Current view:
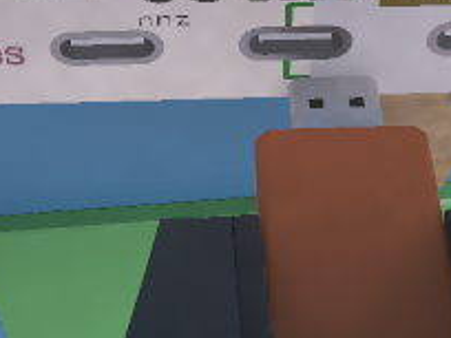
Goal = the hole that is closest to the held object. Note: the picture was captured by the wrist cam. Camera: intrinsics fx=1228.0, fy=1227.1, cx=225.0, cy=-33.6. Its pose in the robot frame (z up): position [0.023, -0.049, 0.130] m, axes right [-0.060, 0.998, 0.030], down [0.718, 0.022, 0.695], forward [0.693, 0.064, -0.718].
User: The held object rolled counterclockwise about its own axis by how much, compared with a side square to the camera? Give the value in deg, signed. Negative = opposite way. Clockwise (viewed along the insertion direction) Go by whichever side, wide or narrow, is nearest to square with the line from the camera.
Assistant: -8

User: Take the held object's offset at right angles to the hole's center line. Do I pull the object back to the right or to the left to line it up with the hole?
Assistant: left

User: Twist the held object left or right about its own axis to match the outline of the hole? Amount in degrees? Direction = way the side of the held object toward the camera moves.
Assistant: 0°

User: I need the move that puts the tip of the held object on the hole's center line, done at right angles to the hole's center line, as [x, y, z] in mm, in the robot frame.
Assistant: [-4.0, -3.7, 0.0]

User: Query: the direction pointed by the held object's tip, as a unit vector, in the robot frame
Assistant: [0.00, 0.00, -1.00]

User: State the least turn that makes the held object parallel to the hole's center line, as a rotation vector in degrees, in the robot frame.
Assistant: [0, 0, 0]

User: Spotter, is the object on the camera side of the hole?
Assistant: No

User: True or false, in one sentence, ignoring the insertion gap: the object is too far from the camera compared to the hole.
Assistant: True, it is too far from the camera.
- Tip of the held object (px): (332,83)
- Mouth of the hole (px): (295,43)
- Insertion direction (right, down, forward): [-0.03, -0.70, 0.72]
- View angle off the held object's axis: 50°
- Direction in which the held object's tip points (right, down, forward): [-0.03, -0.70, 0.72]
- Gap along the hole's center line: 1.3 mm
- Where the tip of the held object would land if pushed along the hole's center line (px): (331,73)
